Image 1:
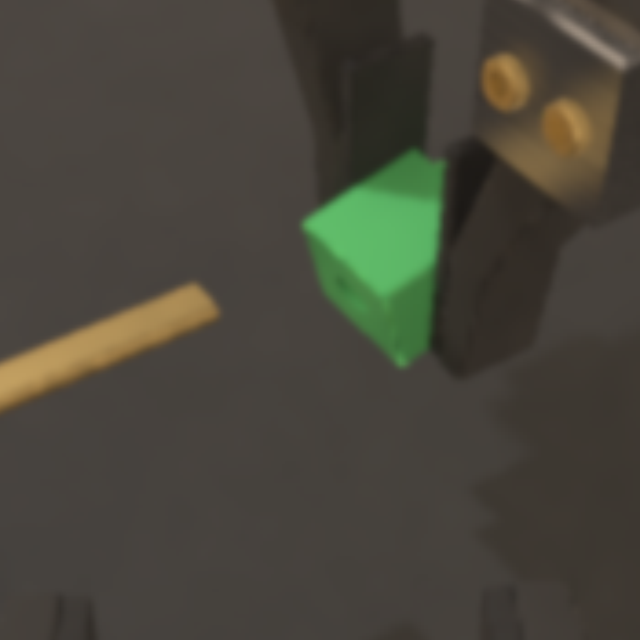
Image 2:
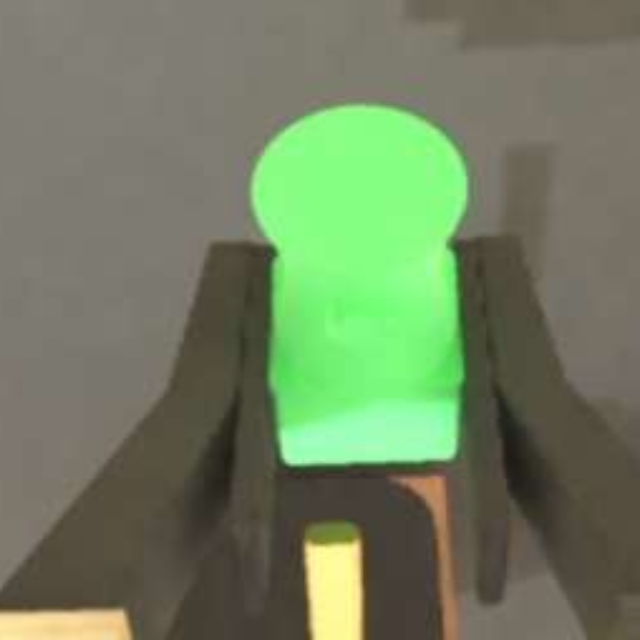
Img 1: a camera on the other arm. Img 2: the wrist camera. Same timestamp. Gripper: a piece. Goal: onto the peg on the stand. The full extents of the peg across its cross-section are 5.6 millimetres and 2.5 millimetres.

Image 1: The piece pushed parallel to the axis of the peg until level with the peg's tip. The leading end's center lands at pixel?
(225, 350)

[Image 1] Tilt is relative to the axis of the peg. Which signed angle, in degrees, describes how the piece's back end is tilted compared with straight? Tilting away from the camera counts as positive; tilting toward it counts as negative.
-10°

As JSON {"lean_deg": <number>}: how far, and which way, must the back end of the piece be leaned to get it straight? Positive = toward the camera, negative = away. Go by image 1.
{"lean_deg": -10}

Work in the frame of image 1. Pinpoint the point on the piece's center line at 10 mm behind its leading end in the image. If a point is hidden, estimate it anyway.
(421, 247)

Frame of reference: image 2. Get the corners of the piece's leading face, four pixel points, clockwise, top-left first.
(287, 335), (447, 330), (456, 459), (283, 465)

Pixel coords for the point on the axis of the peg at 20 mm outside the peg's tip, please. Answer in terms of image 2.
(325, 408)

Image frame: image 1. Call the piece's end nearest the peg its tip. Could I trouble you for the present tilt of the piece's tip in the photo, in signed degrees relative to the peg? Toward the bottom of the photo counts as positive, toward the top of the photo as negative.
+10°

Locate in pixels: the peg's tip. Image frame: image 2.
(331, 534)

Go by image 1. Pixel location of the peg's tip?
(205, 302)

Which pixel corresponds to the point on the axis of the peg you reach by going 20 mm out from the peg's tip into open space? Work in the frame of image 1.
(356, 238)

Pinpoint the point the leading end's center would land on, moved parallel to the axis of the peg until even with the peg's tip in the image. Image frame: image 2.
(370, 497)

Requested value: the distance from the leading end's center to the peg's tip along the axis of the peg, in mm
17

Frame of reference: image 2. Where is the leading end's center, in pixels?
(368, 394)

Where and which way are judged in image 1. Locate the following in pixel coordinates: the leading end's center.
(351, 295)

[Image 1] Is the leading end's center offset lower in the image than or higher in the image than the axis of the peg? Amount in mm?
6 mm lower

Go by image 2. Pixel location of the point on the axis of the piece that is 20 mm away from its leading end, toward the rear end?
(364, 294)

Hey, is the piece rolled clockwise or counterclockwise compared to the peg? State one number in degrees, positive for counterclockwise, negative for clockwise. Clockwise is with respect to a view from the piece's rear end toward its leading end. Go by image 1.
0
